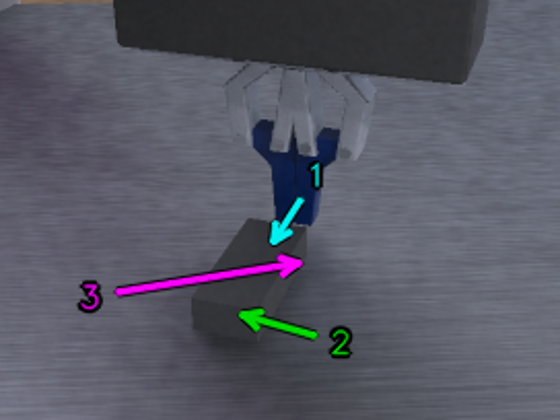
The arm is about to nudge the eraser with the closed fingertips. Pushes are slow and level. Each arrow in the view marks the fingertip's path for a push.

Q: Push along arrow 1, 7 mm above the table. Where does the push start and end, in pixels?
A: From (300, 200) to (273, 241)

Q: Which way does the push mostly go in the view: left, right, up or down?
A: down

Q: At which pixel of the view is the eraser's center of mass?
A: (252, 275)

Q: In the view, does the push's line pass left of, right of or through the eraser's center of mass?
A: Through it

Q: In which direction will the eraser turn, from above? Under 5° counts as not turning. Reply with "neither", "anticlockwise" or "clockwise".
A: neither
